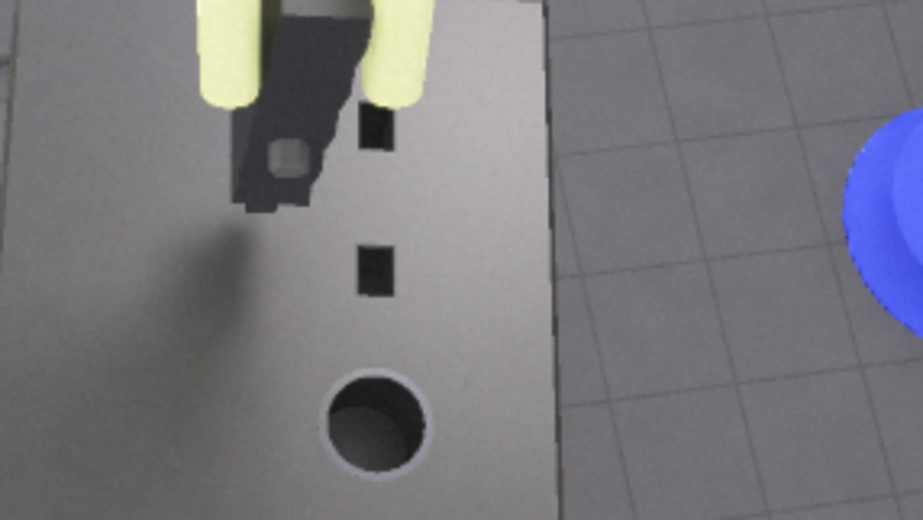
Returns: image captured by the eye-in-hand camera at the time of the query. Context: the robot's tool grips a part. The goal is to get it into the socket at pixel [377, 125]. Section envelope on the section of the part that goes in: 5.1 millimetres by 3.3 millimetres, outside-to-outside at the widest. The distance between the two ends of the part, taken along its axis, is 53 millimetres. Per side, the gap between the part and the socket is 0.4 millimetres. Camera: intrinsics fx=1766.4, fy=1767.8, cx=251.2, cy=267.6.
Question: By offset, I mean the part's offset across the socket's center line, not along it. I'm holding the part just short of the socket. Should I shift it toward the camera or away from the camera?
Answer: I should shift it away from the camera.
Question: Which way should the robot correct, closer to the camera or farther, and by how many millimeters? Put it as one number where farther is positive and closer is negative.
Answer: +14.7 mm
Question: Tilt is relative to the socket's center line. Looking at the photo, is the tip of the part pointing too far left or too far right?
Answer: It's pointing too far left.
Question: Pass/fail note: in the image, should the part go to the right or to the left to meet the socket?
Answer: To the right
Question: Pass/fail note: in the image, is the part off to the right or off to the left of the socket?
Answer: Off to the left
